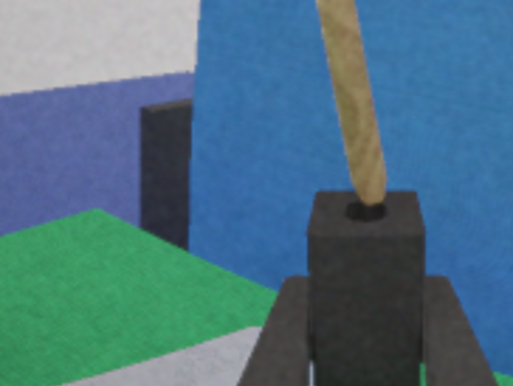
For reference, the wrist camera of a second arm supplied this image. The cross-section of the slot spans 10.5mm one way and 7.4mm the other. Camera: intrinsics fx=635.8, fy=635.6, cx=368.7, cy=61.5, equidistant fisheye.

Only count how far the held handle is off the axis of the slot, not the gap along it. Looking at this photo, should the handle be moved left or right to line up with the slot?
It should be moved left.
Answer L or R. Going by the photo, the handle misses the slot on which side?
R
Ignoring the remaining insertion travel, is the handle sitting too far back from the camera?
Yes.
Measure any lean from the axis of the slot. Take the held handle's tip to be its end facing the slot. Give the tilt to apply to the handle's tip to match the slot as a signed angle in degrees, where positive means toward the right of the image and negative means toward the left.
-10°
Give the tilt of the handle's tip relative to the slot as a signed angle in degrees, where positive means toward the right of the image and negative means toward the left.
+10°
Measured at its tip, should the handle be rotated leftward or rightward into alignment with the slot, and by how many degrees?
Leftward, 10°
